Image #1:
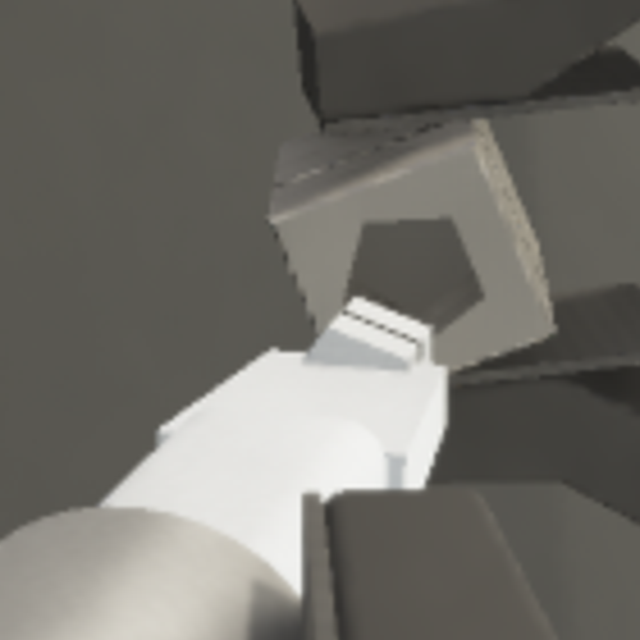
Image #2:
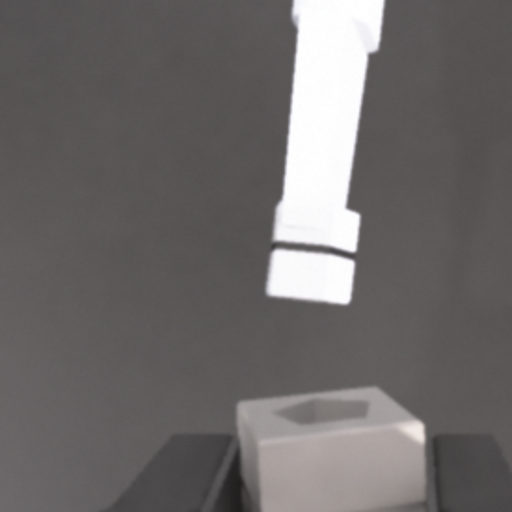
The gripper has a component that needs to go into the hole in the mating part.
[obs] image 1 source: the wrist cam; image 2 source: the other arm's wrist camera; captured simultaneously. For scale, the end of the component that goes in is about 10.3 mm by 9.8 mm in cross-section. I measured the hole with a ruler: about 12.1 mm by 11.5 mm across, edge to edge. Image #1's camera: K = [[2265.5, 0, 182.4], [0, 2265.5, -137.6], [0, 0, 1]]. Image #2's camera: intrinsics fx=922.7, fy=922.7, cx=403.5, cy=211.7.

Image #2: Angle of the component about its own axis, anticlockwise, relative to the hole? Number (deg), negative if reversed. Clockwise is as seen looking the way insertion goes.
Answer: -23
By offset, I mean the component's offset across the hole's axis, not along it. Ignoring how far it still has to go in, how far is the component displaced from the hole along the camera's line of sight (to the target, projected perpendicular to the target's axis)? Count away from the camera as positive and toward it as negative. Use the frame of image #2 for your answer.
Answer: +3.3 mm
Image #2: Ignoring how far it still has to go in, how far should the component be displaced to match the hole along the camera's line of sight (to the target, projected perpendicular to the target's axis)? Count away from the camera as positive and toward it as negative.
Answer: -3.3 mm
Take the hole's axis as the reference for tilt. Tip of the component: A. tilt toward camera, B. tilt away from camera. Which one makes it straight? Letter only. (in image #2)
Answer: B
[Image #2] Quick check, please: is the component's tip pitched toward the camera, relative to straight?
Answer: Yes
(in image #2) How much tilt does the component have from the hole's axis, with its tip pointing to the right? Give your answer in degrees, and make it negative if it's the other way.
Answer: -9
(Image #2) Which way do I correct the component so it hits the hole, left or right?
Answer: right
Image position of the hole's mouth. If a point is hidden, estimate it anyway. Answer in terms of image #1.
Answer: [412, 278]
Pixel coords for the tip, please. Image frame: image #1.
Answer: [377, 362]
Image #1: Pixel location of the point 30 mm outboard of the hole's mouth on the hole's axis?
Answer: [416, 422]
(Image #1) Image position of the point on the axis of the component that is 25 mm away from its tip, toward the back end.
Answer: [306, 449]
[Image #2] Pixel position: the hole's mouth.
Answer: [324, 410]
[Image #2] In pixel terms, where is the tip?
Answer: [304, 298]
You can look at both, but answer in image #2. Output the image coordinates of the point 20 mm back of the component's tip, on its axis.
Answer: [324, 136]
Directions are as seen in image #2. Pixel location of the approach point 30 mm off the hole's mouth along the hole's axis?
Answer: [312, 154]
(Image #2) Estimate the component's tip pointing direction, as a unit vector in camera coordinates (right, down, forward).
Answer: [-0.11, 0.99, -0.14]
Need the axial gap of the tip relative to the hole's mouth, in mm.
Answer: 12.8 mm
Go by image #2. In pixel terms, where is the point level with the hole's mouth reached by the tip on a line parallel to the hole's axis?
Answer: [309, 404]
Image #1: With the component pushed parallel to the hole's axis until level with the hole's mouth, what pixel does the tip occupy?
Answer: [377, 304]
